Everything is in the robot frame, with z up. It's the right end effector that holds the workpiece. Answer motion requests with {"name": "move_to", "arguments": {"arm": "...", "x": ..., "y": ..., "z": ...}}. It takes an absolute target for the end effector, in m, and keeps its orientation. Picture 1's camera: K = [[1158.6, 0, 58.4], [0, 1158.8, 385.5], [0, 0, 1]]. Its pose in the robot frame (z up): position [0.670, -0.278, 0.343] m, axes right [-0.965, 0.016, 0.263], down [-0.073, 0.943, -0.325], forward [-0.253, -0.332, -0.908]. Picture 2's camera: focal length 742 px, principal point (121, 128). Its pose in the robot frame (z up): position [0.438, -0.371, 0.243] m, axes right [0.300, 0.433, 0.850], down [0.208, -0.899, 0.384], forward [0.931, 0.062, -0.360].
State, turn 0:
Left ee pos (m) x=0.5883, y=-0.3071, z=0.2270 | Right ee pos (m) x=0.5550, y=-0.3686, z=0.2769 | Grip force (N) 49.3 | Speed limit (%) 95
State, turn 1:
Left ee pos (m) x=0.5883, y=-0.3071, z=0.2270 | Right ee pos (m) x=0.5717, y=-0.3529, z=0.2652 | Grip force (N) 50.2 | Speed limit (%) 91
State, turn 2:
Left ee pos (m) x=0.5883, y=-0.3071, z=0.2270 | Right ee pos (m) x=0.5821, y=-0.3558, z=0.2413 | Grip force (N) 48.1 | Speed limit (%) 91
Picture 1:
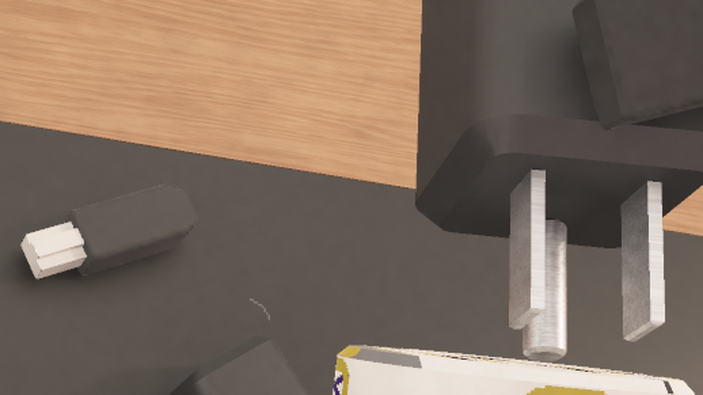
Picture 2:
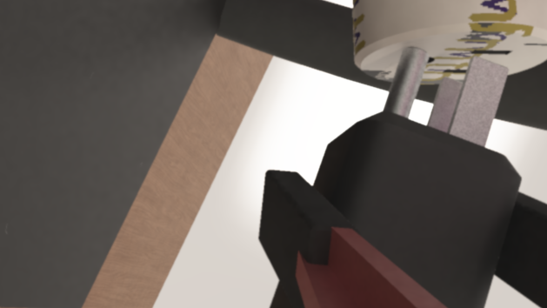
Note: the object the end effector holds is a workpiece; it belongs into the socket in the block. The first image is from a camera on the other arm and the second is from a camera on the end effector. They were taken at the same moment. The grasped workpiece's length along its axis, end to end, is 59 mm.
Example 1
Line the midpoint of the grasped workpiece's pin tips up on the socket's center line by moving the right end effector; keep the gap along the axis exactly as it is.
{"name": "move_to", "arguments": {"arm": "right", "x": 0.5910, "y": -0.3552, "z": 0.2426}}

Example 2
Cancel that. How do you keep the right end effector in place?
{"name": "move_to", "arguments": {"arm": "right", "x": 0.5821, "y": -0.3558, "z": 0.2413}}
